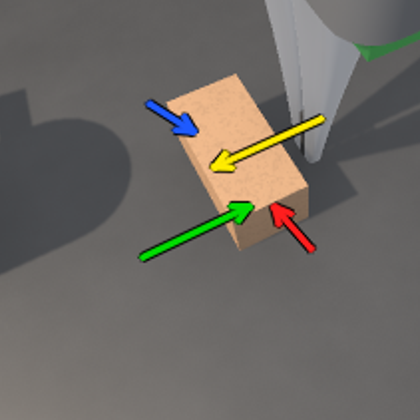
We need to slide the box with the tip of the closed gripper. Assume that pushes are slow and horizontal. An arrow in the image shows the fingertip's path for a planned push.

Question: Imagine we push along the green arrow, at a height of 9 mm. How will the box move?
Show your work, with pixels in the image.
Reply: The push goes from [142, 257] to [249, 206].
In the image, it goes mostly right.
The center of mass is at [237, 160]. Projected to the push's height, it's at [239, 167].
The push's line passes below the center of mass.
Pushing right, below the center of mass, turns it counterclockwise.
Answer: It slides, and turns counterclockwise by about 20° (seen from above).
